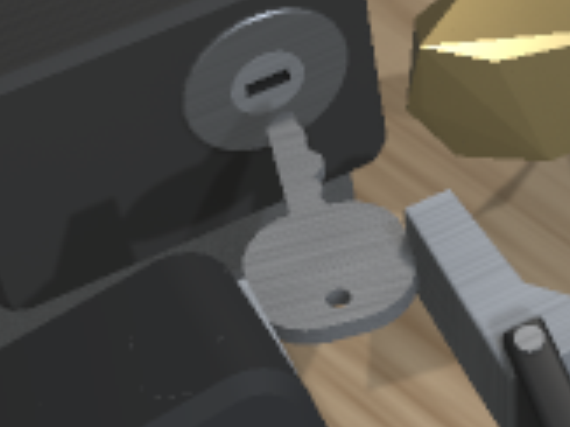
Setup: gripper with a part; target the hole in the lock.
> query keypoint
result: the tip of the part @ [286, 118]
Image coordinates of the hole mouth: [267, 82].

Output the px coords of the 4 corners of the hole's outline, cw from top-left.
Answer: [244, 85], [288, 67], [290, 80], [247, 97]

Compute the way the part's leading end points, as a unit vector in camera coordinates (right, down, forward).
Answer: [-0.26, -0.63, 0.73]

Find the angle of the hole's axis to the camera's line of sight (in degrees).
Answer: 47

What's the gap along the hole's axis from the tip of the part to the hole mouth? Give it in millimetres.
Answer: 7.6 mm

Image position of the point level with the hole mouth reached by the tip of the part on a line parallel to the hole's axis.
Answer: [269, 91]

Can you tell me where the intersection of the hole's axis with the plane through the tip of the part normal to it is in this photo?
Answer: [285, 109]

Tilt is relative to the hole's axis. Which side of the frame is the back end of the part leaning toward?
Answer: Left

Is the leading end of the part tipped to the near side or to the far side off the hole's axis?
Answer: Far side

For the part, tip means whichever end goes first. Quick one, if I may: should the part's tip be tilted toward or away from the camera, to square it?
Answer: Toward

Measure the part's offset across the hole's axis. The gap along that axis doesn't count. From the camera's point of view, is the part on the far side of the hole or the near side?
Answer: The far side
